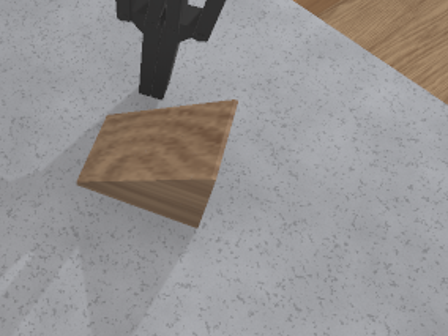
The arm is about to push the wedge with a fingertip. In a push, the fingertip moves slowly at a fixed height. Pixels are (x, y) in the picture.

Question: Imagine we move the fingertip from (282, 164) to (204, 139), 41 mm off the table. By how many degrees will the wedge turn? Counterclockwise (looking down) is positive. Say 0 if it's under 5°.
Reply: 0
